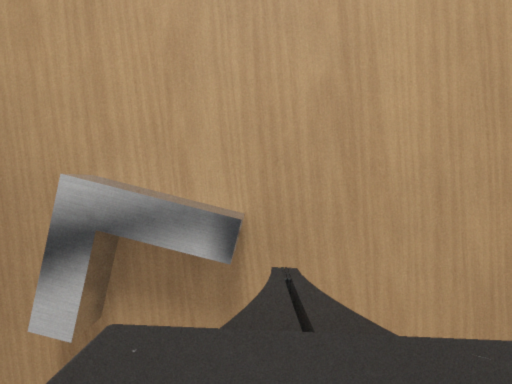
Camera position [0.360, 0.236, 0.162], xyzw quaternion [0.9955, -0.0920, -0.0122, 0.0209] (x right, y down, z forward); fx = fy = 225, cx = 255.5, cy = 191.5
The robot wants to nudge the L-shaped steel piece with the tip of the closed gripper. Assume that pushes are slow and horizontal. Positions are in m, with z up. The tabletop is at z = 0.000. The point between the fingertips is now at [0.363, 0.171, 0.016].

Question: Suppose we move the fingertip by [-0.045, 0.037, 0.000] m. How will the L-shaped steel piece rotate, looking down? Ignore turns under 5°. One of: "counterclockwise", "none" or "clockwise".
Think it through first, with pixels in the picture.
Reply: The push goes from [283, 276] to [206, 233].
In the picture, it goes mostly left.
The center of mass is at [125, 238].
The push's line passes above the center of mass.
Pushing left, above the center of mass, turns it counterclockwise.
Answer: counterclockwise
